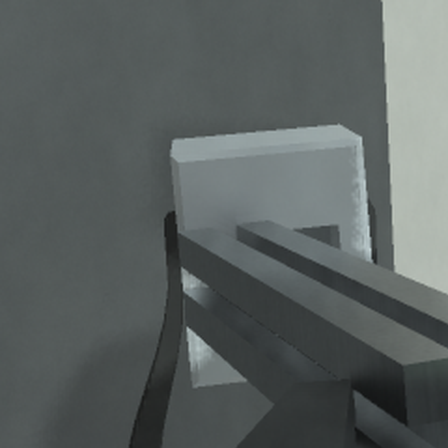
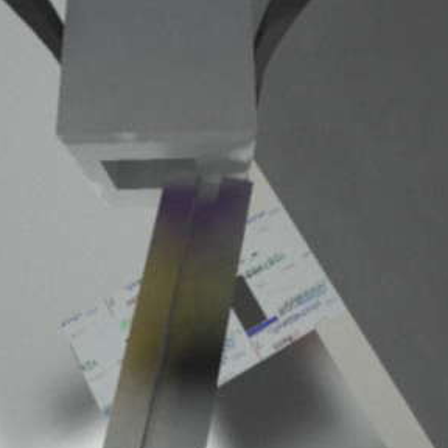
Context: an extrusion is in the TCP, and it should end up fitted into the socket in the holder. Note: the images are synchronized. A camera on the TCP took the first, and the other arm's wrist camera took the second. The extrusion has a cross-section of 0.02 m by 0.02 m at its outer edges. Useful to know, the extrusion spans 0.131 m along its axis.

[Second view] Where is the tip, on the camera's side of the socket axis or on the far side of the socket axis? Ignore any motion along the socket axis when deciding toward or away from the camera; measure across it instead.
Far side

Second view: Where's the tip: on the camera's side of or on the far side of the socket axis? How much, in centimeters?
0.25 cm to the far side
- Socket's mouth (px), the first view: [293, 278]
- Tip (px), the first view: [227, 272]
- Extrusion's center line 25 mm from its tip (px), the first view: [257, 291]
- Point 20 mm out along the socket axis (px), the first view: [301, 296]
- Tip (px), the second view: [210, 187]
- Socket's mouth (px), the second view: [152, 175]
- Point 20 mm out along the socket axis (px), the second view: [151, 257]
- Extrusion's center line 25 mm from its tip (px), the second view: [190, 287]
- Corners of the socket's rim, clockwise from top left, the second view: [99, 160], [195, 158], [199, 188], [116, 189]
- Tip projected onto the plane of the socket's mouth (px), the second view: [210, 178]
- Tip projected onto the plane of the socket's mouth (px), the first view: [227, 270]
